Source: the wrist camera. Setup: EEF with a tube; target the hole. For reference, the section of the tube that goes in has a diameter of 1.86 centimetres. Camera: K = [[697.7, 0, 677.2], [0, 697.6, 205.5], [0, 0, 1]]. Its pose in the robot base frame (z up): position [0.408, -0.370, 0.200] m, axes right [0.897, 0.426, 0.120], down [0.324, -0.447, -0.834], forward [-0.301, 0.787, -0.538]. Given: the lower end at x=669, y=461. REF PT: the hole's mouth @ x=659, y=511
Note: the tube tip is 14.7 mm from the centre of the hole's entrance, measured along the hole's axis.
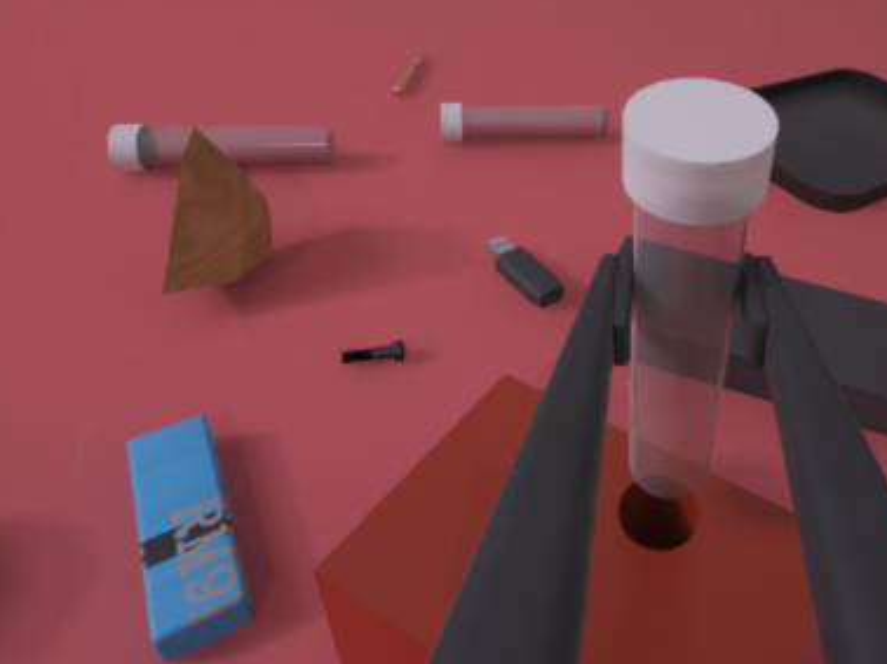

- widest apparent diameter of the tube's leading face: 73 px
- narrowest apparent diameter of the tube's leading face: 67 px
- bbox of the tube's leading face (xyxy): [633, 429, 705, 496]
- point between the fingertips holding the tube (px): x=685, y=271
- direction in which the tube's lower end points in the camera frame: [-0.06, 0.77, 0.64]
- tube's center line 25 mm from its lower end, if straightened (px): x=683, y=385
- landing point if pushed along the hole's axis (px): x=662, y=500
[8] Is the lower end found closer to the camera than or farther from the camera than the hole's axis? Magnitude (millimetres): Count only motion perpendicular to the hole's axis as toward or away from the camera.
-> 2.9 mm farther
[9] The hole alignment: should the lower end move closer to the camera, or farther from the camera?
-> closer
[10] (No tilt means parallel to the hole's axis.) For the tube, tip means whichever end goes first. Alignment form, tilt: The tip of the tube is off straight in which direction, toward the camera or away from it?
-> The tip is off straight by 7° away from the camera.
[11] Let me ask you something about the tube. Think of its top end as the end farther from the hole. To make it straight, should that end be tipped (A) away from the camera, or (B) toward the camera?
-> A
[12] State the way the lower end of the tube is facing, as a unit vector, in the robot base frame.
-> [0.01, 0.13, -0.99]
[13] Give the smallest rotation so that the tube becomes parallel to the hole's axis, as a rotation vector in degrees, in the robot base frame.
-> [-8, 0, 0]
